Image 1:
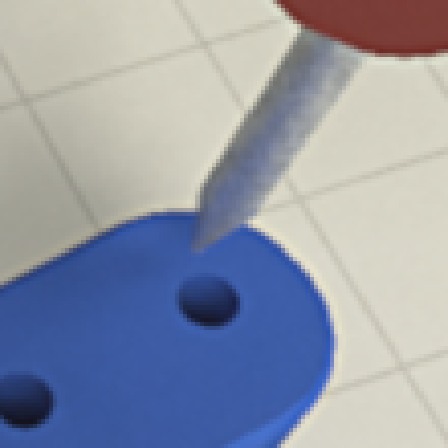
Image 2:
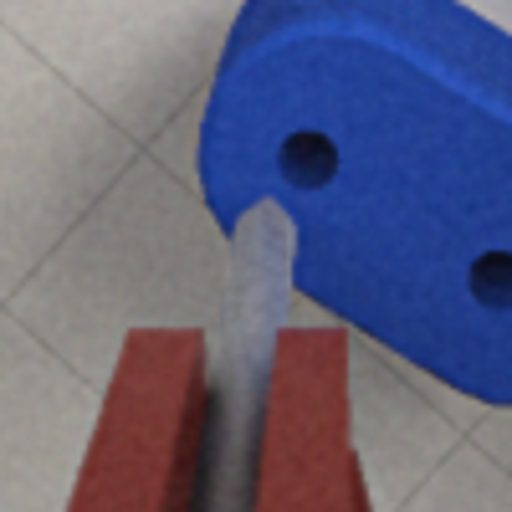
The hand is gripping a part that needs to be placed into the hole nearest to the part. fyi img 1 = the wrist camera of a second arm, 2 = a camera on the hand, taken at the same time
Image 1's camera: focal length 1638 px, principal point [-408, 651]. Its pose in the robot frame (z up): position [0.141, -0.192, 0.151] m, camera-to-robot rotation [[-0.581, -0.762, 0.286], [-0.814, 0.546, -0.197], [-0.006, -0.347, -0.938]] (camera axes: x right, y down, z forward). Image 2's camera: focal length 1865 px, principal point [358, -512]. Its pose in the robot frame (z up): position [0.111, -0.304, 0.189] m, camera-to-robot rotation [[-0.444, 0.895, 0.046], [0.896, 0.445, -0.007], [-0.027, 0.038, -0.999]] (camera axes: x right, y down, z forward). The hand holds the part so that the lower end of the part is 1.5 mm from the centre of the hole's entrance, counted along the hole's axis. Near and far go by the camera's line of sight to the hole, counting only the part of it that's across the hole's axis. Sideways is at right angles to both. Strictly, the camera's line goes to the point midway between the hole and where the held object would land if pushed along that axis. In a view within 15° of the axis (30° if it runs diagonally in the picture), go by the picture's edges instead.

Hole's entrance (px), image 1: [208, 300]
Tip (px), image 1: [195, 248]
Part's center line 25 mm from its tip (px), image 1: [316, 69]
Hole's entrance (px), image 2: [308, 160]
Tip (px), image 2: [269, 200]
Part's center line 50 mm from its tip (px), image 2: [230, 505]
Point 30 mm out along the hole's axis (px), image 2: [286, 322]
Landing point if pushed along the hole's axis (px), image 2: [270, 193]
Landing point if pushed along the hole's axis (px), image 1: [190, 258]

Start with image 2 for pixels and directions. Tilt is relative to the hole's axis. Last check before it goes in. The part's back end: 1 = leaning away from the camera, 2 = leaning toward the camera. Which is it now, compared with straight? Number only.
2

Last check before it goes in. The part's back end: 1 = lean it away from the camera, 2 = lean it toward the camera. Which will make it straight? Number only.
1

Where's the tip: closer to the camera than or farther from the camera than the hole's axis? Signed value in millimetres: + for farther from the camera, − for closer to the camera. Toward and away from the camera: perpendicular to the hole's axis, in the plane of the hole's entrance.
+3.6

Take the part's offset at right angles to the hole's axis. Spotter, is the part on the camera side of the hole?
No

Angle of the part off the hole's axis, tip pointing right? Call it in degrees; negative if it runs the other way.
-1

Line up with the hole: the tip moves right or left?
Right

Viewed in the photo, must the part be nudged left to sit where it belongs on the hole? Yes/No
No
